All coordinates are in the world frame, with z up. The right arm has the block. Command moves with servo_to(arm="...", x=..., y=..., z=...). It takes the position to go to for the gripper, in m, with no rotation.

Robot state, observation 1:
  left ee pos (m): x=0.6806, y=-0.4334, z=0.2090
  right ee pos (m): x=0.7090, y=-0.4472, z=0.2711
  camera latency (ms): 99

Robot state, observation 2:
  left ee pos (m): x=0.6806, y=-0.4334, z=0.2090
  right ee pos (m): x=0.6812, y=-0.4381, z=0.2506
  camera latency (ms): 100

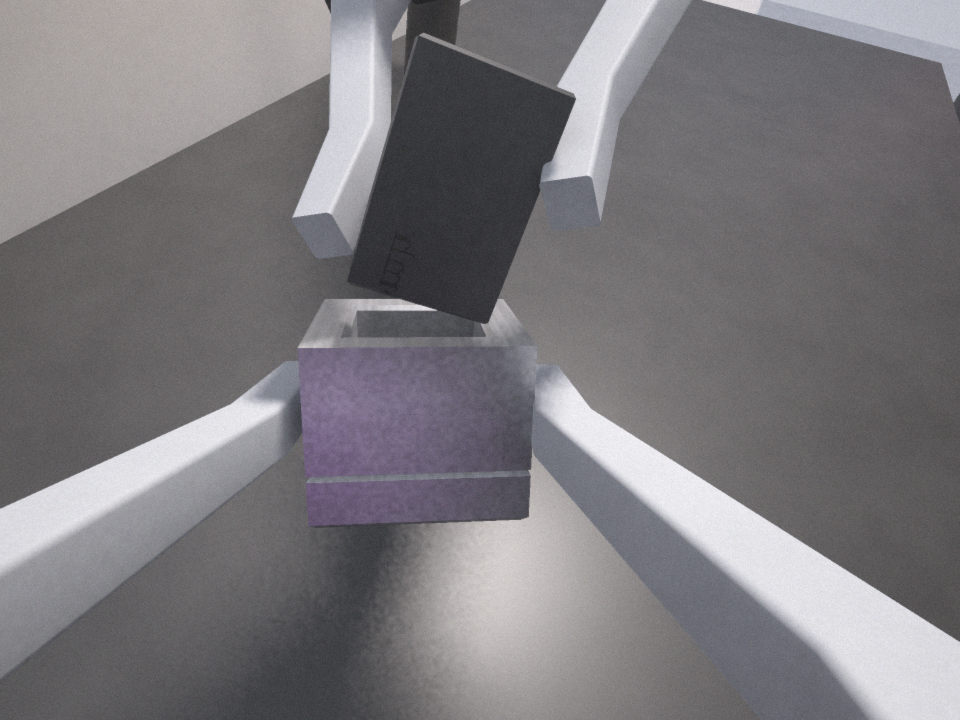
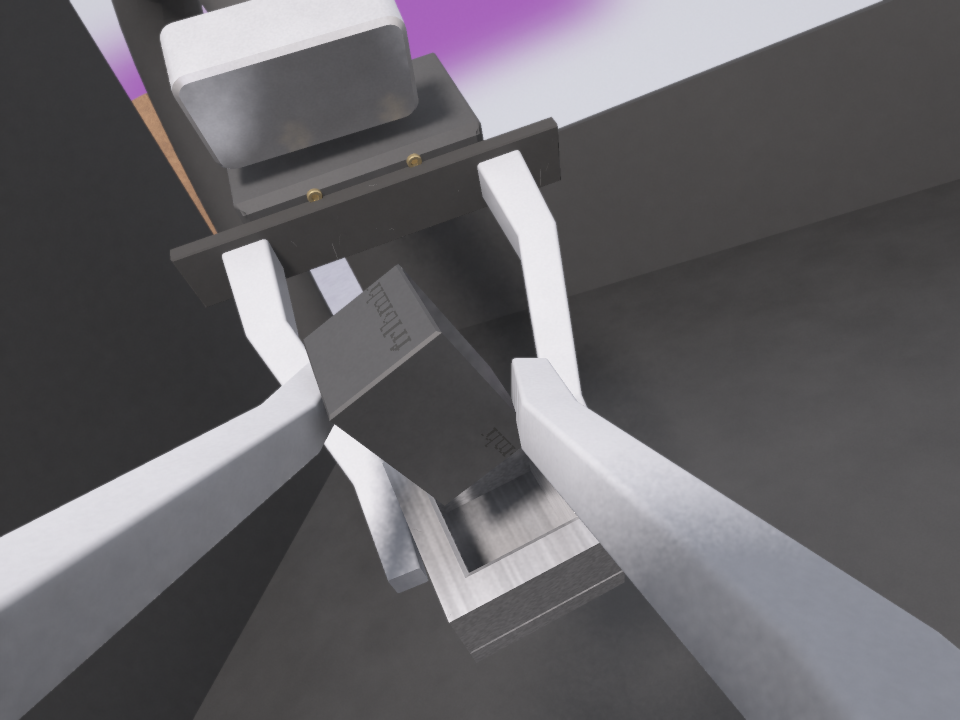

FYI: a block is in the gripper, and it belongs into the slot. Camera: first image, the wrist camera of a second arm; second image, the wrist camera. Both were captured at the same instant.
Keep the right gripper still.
servo_to(arm="right", x=0.6812, y=-0.4381, z=0.2506)
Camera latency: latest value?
100 ms
